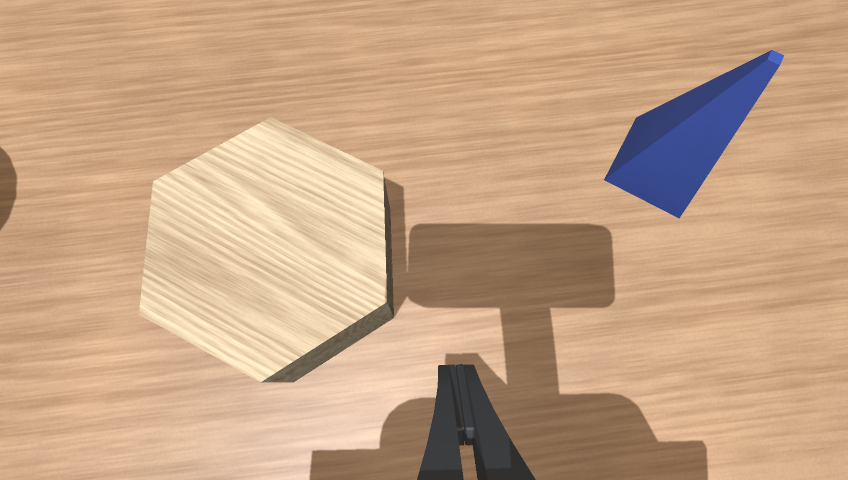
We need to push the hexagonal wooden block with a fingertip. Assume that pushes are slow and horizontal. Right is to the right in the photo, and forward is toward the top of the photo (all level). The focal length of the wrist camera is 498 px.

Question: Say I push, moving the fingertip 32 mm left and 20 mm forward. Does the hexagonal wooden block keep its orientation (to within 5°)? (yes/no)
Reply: yes

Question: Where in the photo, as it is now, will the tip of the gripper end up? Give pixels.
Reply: [348, 303]

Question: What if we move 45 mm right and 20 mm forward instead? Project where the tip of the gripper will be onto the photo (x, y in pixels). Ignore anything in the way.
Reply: [602, 302]

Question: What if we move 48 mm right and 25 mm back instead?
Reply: [627, 461]

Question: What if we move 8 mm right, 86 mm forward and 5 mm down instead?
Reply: [473, 120]

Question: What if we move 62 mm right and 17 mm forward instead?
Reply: [658, 314]

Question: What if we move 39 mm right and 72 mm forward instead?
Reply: [569, 148]
